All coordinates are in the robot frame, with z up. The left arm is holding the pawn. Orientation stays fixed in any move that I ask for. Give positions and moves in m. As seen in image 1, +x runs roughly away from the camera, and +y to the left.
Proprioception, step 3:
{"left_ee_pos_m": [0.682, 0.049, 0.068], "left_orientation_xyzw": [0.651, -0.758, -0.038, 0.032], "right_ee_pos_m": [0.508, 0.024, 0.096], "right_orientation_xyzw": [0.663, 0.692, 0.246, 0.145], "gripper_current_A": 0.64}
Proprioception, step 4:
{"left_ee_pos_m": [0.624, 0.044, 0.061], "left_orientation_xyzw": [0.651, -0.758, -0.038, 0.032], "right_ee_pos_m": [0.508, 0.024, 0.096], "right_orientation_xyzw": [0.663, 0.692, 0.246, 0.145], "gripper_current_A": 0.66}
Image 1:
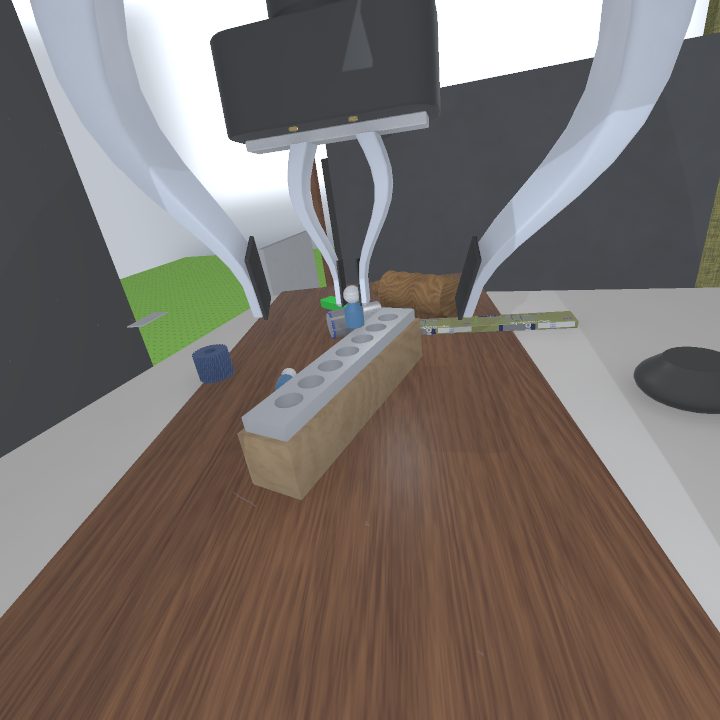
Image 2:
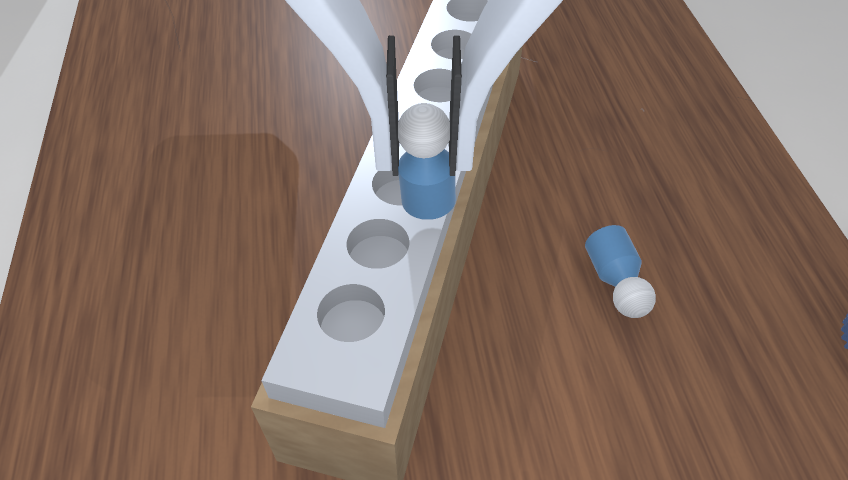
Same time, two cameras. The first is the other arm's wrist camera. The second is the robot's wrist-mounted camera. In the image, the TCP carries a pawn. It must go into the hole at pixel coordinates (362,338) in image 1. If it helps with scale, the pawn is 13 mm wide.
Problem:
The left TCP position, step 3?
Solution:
[0.682, 0.049, 0.068]
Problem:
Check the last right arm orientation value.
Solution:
[0.663, 0.692, 0.246, 0.145]
